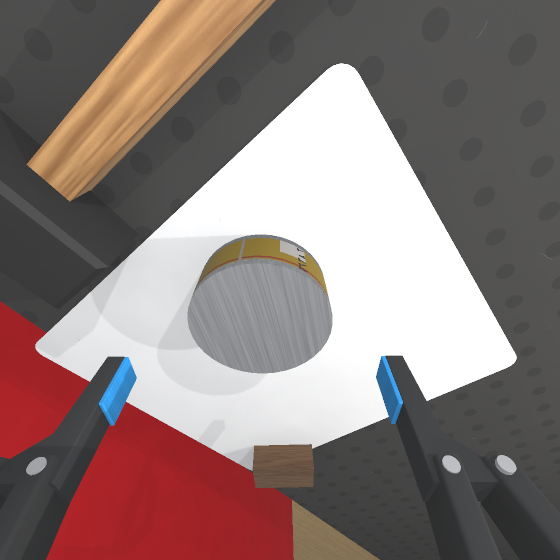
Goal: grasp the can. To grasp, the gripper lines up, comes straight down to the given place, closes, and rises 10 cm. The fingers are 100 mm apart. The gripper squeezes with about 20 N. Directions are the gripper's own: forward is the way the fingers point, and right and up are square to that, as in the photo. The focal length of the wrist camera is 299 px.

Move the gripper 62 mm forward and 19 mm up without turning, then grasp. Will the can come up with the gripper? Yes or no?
No

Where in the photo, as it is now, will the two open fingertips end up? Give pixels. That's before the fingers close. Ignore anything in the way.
(170, 254) and (353, 253)

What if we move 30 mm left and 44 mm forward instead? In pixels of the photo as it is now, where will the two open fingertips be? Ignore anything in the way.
(110, 301) and (298, 301)

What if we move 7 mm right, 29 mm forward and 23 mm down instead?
(179, 353) and (367, 352)

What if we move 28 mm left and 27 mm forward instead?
(97, 323) and (303, 322)

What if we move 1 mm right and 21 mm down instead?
(148, 399) and (372, 398)

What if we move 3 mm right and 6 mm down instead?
(143, 377) and (382, 376)

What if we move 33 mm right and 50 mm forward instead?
(230, 294) and (412, 294)

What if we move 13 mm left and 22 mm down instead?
(118, 400) and (341, 399)

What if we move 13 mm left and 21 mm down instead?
(115, 399) and (339, 398)
